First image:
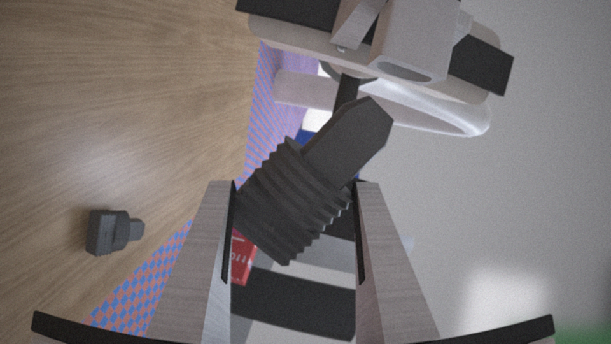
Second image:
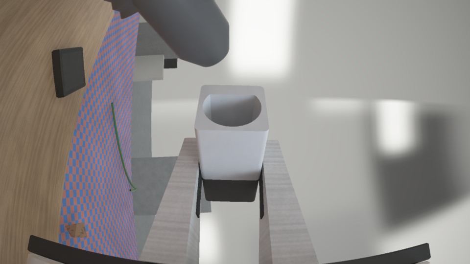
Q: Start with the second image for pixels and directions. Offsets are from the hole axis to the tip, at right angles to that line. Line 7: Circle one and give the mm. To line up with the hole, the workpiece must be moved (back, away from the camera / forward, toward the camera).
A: Forward, toward the camera, 7 mm
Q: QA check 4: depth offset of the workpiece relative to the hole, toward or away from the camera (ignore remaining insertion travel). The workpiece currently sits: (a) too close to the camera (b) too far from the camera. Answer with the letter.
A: b
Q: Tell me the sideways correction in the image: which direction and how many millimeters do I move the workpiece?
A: Right, 5 mm
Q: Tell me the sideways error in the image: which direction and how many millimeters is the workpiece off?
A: Left, 5 mm
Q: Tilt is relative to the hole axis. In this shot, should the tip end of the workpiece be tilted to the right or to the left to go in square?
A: It should be tilted to the left.
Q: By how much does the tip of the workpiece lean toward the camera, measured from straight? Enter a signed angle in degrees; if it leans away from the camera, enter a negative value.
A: -9.7°
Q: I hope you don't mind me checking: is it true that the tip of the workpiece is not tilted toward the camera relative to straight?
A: Yes
